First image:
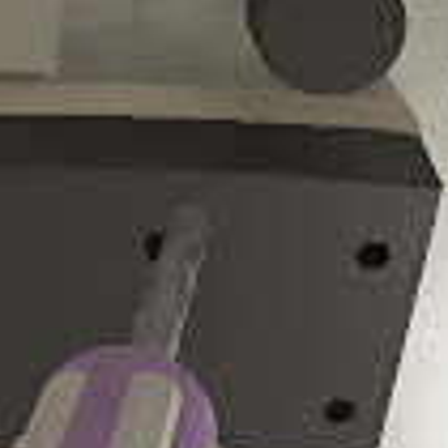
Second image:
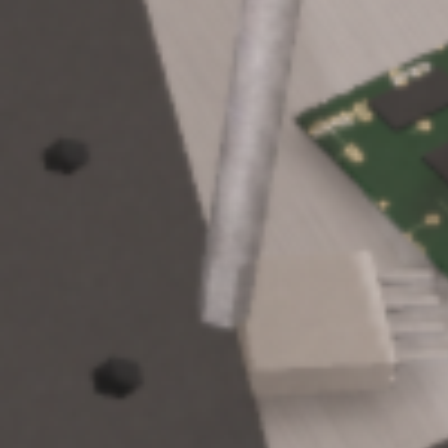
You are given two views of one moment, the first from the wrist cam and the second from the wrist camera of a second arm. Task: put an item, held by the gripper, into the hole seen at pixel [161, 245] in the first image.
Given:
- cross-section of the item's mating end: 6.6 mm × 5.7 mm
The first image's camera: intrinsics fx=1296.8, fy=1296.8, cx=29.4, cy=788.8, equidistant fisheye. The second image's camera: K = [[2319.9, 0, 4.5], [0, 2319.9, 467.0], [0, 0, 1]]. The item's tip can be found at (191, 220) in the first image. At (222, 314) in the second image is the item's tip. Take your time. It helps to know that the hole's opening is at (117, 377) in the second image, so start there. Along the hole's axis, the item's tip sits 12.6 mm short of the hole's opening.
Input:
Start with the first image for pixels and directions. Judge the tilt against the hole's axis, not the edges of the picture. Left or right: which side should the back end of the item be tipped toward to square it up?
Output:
Right

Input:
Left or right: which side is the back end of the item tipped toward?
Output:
Left

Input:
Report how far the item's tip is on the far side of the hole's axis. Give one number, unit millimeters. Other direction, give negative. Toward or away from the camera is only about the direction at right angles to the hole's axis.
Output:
-13

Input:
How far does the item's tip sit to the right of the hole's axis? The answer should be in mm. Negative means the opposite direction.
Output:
6

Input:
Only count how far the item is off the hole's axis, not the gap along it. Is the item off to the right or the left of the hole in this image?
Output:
The right

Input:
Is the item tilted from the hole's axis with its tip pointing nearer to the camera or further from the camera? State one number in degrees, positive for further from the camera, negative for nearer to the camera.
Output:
14

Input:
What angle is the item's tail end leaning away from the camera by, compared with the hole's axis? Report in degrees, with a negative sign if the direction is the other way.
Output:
-14
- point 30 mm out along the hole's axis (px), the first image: (175, 344)
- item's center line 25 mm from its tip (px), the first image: (174, 274)
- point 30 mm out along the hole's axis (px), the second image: (98, 222)
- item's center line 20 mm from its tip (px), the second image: (244, 178)
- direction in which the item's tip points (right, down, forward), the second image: [-0.06, 0.75, 0.65]
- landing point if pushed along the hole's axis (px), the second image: (226, 377)
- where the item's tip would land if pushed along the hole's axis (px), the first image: (184, 183)
